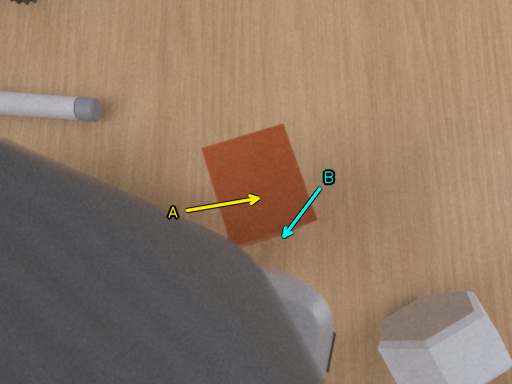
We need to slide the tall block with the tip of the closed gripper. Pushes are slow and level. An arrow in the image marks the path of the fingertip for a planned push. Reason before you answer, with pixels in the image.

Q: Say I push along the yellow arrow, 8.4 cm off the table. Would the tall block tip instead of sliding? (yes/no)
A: Center of mass: [256, 204]
Path: [187, 210] to [258, 198]
The push is 8.4 cm up, and the edge of the base is 1.6 cm past the center of mass.
Tipping takes table friction over about 0.2, and most tables have more.
Answer: yes
